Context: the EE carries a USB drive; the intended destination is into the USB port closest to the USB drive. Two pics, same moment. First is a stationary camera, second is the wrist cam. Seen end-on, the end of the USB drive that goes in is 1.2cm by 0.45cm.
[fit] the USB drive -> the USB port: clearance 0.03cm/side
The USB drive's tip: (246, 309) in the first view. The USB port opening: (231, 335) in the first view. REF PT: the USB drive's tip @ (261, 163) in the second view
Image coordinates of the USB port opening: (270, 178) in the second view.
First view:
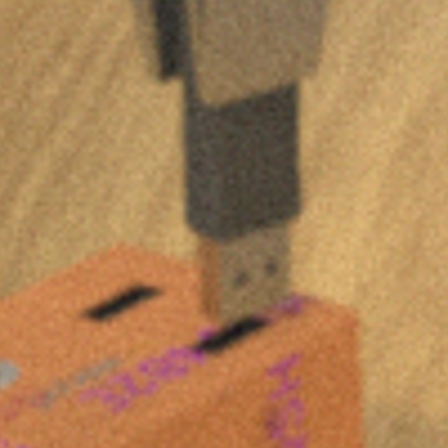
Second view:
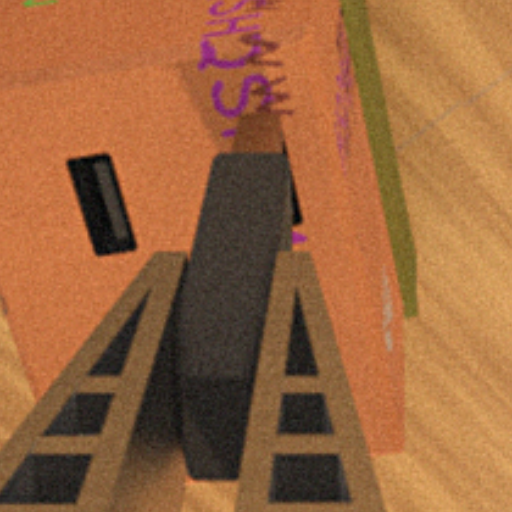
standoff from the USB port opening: 2.5 mm
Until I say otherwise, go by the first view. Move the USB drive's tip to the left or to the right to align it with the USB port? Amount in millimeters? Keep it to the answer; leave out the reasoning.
left, 2.1 mm
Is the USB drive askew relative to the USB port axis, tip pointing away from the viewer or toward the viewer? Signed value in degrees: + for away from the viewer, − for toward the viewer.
-1
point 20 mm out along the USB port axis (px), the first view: (223, 192)
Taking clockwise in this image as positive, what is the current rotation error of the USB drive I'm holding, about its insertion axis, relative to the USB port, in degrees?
+11°
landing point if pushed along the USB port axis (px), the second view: (263, 153)
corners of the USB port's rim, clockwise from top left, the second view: (234, 131), (280, 123), (304, 224), (259, 231)
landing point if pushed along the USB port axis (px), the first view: (247, 326)
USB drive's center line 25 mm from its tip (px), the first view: (241, 129)
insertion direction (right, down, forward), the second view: [-0.02, -0.46, 0.89]
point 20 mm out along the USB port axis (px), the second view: (255, 272)
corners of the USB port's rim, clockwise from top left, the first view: (184, 348), (247, 313), (277, 322), (214, 357)
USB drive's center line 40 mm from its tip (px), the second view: (228, 367)
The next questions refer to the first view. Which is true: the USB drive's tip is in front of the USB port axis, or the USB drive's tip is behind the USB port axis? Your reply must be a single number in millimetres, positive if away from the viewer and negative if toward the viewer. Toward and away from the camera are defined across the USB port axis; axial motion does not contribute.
2.4
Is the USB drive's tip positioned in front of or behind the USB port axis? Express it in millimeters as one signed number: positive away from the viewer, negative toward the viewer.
2.4
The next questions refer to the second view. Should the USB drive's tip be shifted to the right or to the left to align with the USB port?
right
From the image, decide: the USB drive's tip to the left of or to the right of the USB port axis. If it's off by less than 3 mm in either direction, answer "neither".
neither
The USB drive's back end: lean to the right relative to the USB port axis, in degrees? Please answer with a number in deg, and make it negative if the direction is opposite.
0
